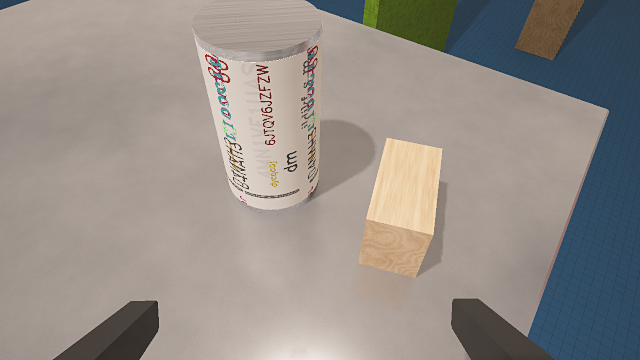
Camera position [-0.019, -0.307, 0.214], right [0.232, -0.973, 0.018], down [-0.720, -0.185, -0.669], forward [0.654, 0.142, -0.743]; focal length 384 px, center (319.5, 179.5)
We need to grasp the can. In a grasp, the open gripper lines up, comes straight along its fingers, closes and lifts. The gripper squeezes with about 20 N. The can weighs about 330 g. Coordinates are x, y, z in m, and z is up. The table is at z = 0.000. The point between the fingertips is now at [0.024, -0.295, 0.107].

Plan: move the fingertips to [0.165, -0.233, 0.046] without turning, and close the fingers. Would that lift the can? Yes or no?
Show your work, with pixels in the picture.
Open fingertips: [207, 129] and [332, 129]
Their height above the table: 0.046 m
Way in: clear.
The fingers overlap it by 0.050 m from their tips.
Width at the pads: 0.065 m
Once gripped, the pads press on it head-on.
Weight: about 330 g
Center of mass: [267, 113]
The pads can hold that.
Answer: Yes

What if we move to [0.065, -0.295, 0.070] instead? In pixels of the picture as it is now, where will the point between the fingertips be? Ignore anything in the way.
[331, 259]

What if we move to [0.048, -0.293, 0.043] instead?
[317, 321]
